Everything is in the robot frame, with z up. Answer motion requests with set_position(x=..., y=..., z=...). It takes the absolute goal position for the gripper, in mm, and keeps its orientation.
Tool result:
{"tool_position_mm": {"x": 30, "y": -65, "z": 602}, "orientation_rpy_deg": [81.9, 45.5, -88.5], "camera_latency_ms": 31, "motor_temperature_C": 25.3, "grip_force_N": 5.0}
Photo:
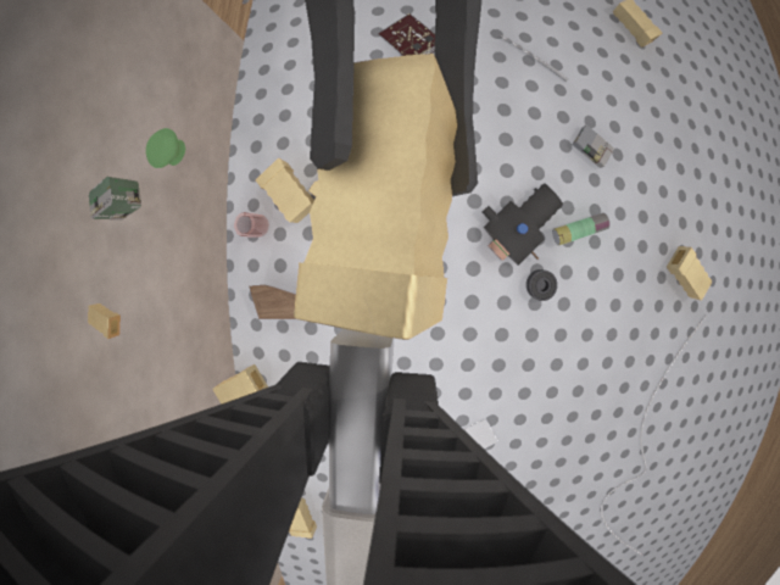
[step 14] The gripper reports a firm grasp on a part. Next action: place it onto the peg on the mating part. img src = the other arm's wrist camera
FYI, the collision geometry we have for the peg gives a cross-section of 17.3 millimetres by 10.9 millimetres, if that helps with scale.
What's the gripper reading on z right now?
602 mm
